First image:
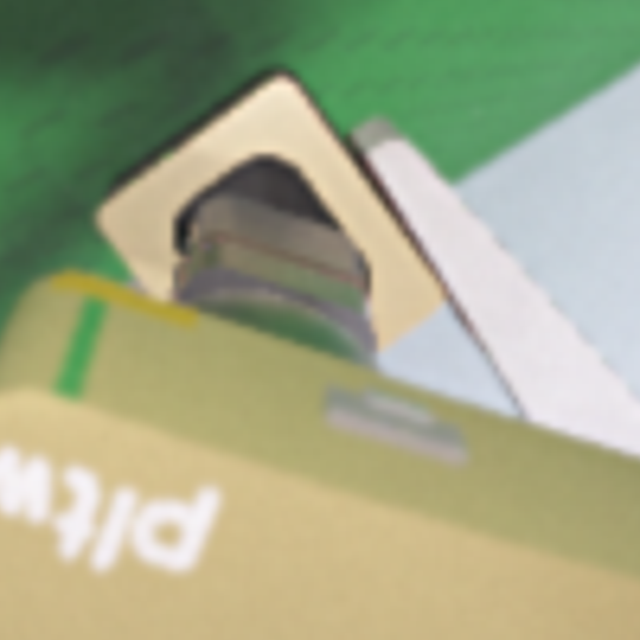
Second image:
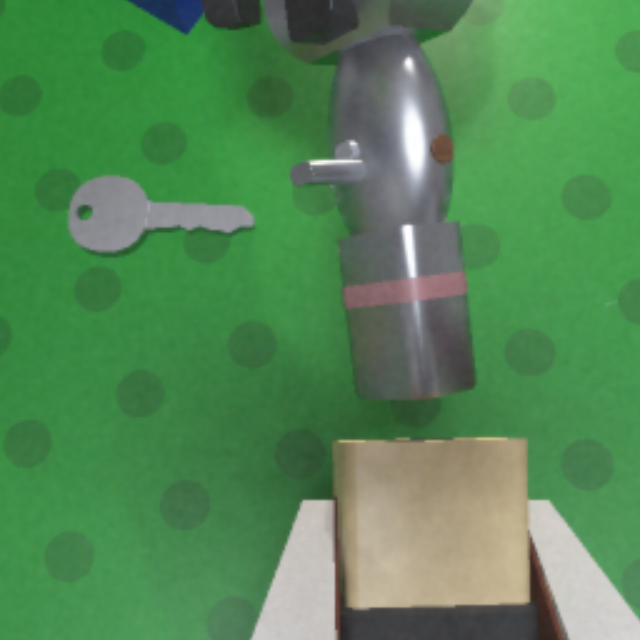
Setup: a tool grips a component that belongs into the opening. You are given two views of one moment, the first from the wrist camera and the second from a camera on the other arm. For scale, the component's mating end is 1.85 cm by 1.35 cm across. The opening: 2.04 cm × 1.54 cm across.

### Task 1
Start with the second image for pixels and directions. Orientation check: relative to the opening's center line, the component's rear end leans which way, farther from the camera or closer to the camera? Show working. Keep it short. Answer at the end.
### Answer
If it were straight, the component would be seen about 92° from end-on
It's seen about 84° from end-on
Its rear end leans 92 - 84 = 8° closer to the camera, so its tip points farther from the camera
Answer: closer
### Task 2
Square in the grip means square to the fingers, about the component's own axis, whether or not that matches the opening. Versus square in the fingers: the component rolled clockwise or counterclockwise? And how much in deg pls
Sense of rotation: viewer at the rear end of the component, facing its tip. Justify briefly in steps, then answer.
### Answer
Across its tip, its midline runs from (385, 399) to (444, 386)
Square in the fingers, that would run from (395, 399) to (434, 387)
So it's rolled about 19° clockwise
Answer: clockwise, 19°
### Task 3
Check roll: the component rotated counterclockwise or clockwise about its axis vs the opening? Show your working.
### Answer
Across its tip, its midline runs from (385, 399) to (444, 386)
Matched to the opening, that would run from (376, 398) to (454, 388)
So it's rolled about 34° counterclockwise
Answer: counterclockwise
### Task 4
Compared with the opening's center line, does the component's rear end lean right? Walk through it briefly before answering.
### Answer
Tip at (415, 393)
50 mm back along its center line: (379, 69)
If it were straight, that would be at (409, 81)
The difference has a component of 29.0 px left
At about 6.42 px/mm, that's 29.0 / 6.42 = 4.5 mm
Its rear end leans asin(4.5 / 50) = 5° that way, so its tip points right
Answer: no
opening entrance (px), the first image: (272, 258)
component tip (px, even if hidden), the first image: (266, 268)
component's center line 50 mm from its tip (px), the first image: (267, 473)
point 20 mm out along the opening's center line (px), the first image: (276, 285)
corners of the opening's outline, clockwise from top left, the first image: (163, 226), (274, 145), (380, 291), (269, 370)
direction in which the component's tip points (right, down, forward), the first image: [0.09, -0.17, 0.98]
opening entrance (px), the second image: (420, 439)
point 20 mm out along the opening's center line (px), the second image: (418, 314)
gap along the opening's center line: 7.5 mm
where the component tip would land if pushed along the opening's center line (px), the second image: (416, 439)
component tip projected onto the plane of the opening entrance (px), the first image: (265, 258)
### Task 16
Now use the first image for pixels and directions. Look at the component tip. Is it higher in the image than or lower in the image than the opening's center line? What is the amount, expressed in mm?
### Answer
0.0 mm
